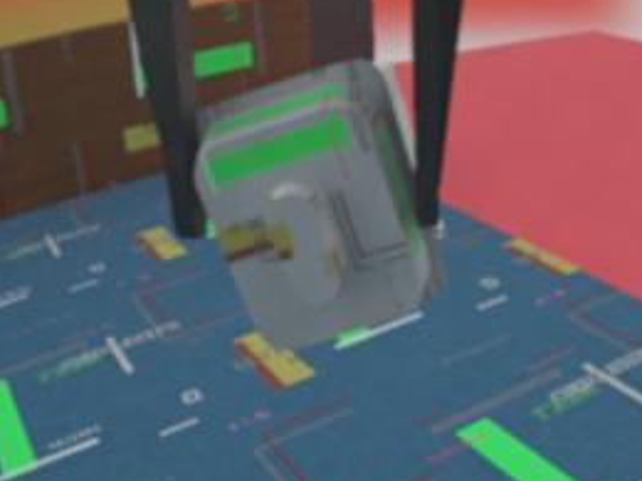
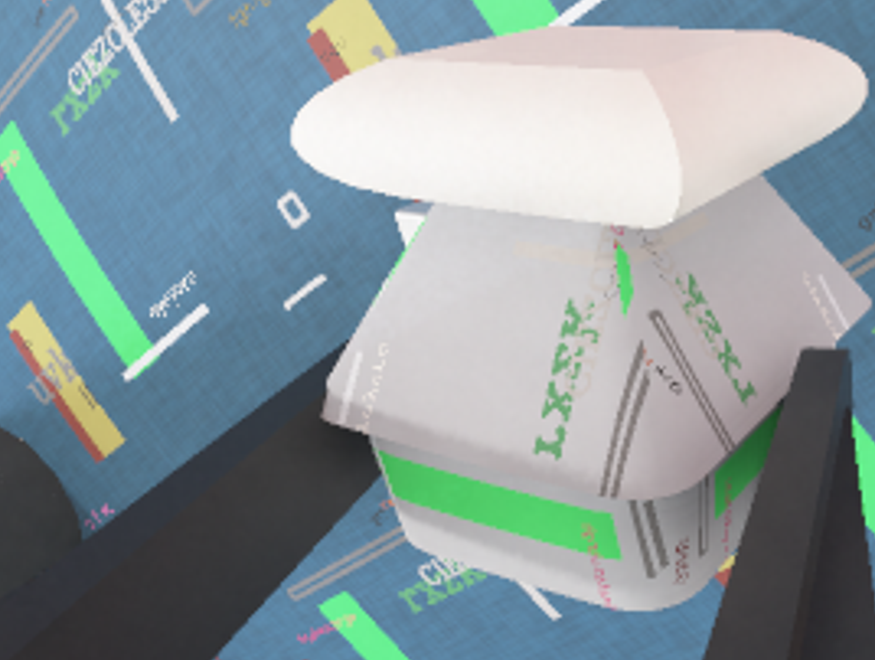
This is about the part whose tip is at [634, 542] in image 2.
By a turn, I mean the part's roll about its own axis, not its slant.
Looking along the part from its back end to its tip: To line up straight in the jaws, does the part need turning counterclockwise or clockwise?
Counterclockwise

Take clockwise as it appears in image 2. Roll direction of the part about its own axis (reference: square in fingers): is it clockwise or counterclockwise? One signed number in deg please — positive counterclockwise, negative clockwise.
-15

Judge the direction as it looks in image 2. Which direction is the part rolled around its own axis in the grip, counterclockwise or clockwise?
Clockwise

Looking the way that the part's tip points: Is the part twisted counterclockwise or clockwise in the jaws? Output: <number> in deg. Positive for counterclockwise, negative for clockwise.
-15
